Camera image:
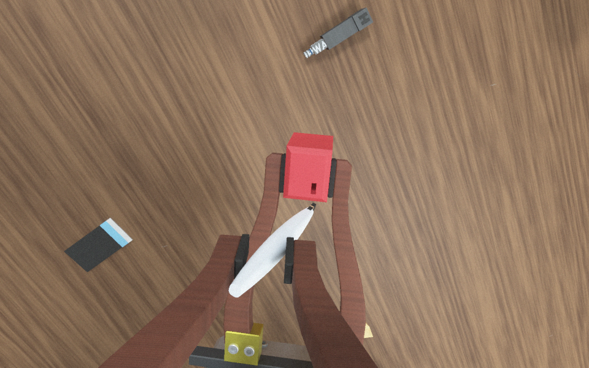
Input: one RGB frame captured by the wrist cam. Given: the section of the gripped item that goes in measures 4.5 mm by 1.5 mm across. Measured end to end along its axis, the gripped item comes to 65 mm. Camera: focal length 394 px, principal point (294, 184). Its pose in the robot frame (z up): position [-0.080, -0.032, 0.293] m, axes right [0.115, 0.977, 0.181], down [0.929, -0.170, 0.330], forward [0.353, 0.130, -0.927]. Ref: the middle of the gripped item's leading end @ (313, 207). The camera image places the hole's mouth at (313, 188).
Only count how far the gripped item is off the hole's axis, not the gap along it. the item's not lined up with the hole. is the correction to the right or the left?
to the left
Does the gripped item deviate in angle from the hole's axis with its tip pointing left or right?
right
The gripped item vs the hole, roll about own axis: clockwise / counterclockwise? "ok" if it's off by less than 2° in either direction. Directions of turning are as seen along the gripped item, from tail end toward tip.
clockwise
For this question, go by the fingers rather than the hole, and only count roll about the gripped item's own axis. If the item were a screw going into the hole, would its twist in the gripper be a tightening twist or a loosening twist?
It would be a tightening twist of 15 degrees.
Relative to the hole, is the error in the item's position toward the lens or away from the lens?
Away from the lens
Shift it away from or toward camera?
Toward
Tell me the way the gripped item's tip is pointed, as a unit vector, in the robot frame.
[0.09, 0.52, -0.85]
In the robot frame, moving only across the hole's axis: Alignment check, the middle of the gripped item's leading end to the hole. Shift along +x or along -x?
-x
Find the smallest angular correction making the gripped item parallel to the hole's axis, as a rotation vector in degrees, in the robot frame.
[-15, 3, 0]
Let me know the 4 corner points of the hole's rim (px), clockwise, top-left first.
(311, 183), (316, 183), (315, 194), (310, 194)
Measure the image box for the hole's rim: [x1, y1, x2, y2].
[310, 183, 316, 194]
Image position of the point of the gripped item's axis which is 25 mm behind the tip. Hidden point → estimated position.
(290, 231)
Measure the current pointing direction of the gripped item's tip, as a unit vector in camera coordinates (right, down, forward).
[0.36, -0.28, 0.89]
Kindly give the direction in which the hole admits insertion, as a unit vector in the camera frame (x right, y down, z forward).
[0.10, -0.32, 0.94]
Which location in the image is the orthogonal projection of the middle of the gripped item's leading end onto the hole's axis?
(311, 198)
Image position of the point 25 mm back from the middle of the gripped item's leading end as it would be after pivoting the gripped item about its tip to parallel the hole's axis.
(308, 234)
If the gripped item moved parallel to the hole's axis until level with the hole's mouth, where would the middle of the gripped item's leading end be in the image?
(314, 198)
